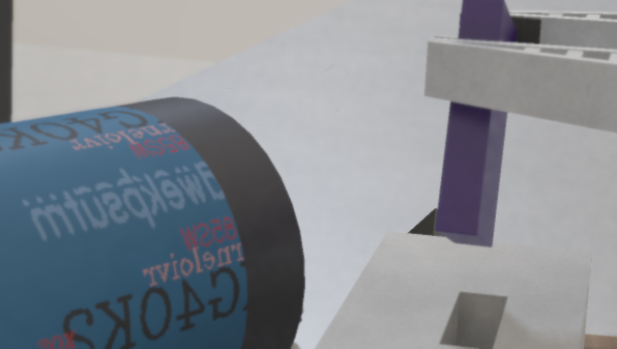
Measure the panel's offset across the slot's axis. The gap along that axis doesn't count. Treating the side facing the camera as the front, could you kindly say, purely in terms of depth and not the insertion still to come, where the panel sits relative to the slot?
Behind it
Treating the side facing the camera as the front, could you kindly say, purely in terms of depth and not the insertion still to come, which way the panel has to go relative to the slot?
Toward the front
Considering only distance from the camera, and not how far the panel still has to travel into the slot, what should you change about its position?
Move it closer to the camera
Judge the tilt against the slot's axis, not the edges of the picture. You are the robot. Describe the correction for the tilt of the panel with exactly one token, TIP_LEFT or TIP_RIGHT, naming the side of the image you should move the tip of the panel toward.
TIP_RIGHT
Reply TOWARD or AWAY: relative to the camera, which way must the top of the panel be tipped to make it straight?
TOWARD
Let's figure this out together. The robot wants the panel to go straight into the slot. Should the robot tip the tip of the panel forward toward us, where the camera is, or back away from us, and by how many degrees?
Back away from us, 20.1 degrees.
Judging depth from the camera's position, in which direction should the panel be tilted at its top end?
Toward the camera's position
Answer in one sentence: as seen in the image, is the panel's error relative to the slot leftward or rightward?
Its error is leftward.
